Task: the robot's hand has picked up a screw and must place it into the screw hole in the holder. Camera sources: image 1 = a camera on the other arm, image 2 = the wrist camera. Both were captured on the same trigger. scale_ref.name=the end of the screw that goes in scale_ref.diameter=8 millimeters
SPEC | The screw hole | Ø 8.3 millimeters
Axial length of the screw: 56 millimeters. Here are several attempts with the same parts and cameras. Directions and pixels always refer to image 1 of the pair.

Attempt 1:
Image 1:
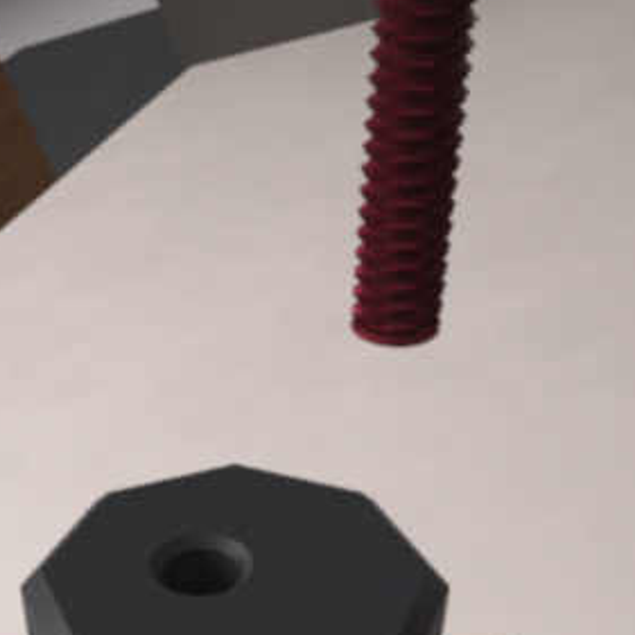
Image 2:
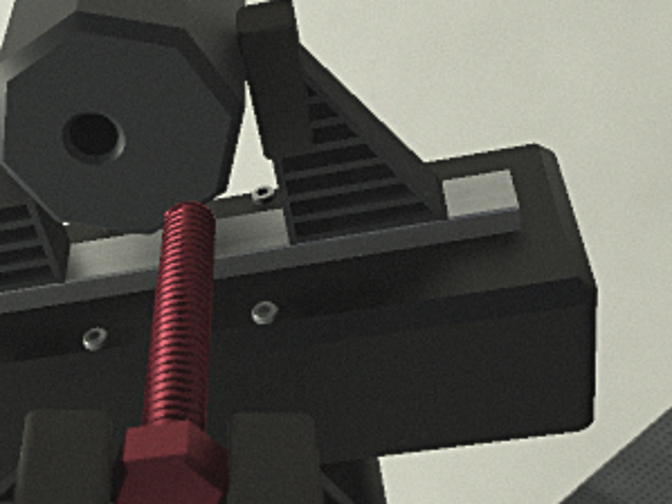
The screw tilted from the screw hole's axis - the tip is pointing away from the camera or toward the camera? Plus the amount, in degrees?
Toward, 3.5°

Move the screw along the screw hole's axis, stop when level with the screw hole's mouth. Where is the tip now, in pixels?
x=370, y=569

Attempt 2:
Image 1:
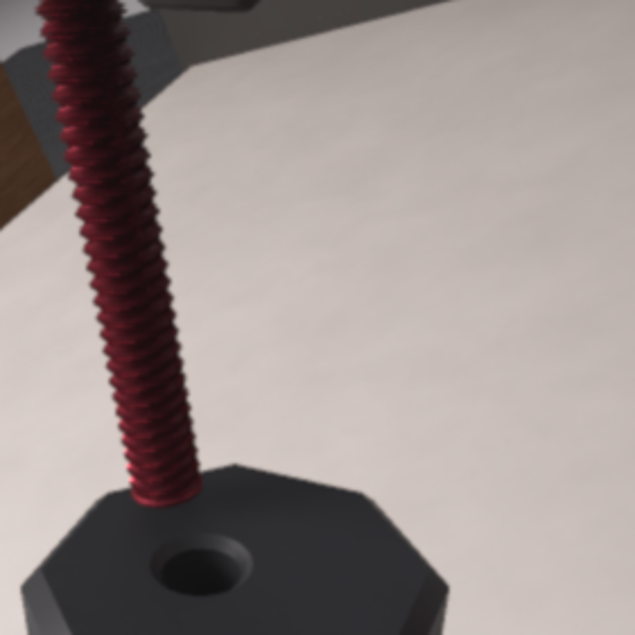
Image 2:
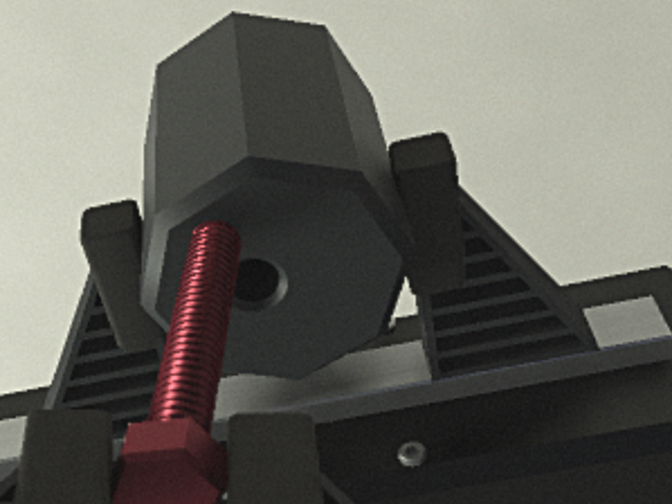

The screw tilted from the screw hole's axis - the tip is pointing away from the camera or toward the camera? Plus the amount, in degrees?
Toward, 5.1°

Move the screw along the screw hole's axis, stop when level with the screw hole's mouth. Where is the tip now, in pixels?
x=168, y=505
